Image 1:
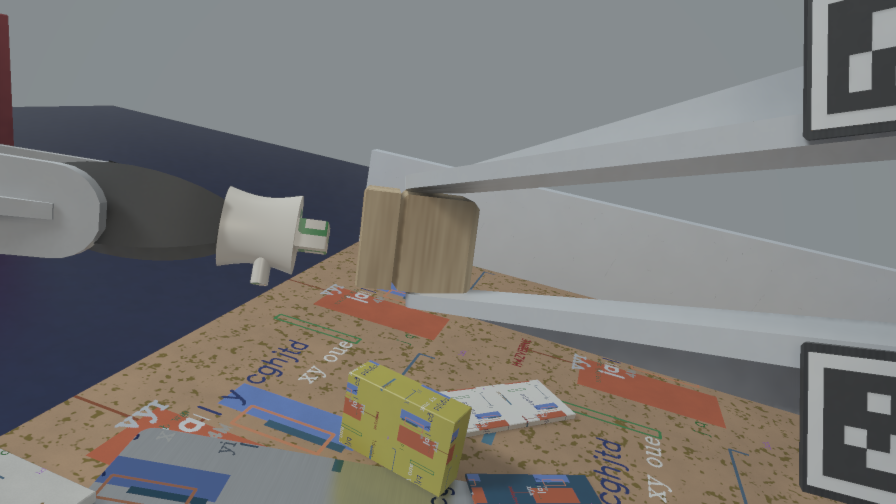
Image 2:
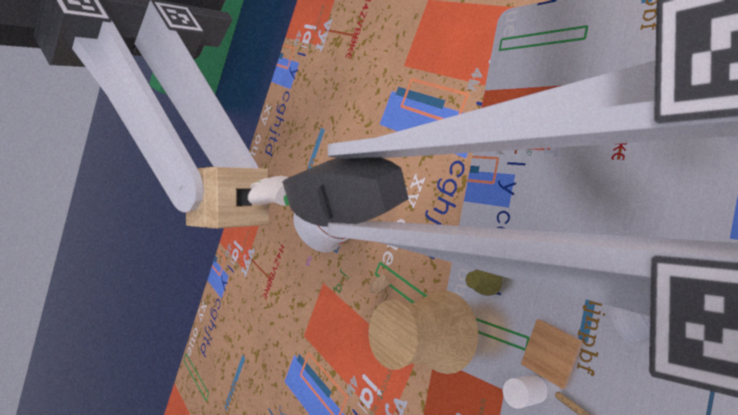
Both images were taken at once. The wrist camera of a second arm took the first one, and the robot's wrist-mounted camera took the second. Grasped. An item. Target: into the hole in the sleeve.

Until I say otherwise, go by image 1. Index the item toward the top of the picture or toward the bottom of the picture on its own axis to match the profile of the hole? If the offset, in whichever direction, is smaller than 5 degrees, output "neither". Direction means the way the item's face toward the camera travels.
down

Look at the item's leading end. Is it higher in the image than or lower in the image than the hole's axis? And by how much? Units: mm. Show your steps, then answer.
Tip at (327, 238), hole at (361, 232)
Gap along the axis ≈ 7.0 mm
Pushed straight in, it lands at (360, 242)
Its miss has a component of 9.7 px toward the bottom of the picture
Scale that way ≈ 4.59 px/mm
Offset = 9.7 / 4.59 = 2.1 mm
=> 2.1 mm lower

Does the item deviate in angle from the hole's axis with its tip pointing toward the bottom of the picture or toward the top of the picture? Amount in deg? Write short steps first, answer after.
Tip at (327, 238)
30 mm back along its center line: (182, 220)
If it were straight, that would be at (182, 223)
The difference has a component of 2.7 px toward the top of the picture
At about 4.79 px/mm, that's 2.7 / 4.79 = 0.6 mm
Its back end leans asin(0.6 / 30) = 1° that way, so its tip points toward the bottom of the picture
=> 1 degree down

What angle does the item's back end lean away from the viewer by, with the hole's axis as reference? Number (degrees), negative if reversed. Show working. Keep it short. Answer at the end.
Tip at (327, 238)
30 mm back along its center line: (182, 220)
If it were straight, that would be at (182, 223)
The difference has a component of 0.2 px away from the viewer
At about 1.61 px/mm, that's 0.2 / 1.61 = 0.1 mm
Its back end leans asin(0.1 / 30) = 0° that way
=> 0

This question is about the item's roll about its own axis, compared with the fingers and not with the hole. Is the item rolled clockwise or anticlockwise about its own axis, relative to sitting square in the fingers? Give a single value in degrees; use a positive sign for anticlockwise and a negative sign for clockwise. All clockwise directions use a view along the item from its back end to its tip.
20

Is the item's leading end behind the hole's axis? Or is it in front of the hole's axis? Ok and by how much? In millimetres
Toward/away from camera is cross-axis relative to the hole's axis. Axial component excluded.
2.2 mm in front

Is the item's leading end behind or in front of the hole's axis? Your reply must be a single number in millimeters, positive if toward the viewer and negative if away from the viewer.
2.2
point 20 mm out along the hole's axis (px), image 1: (268, 222)
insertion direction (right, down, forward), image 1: [0.99, 0.11, 0.12]
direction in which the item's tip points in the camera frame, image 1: [0.99, 0.12, 0.11]
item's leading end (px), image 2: (259, 190)
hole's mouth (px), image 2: (244, 197)
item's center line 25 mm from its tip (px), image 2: (305, 189)
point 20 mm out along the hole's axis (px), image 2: (278, 197)
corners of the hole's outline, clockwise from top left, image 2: (235, 188), (251, 188), (252, 206), (236, 206)
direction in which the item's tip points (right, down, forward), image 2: [-0.70, -0.03, 0.71]
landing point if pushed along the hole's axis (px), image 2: (248, 190)

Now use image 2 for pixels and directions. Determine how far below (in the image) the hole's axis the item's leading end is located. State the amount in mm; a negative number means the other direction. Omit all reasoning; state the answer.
-2.4

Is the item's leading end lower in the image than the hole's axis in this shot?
no
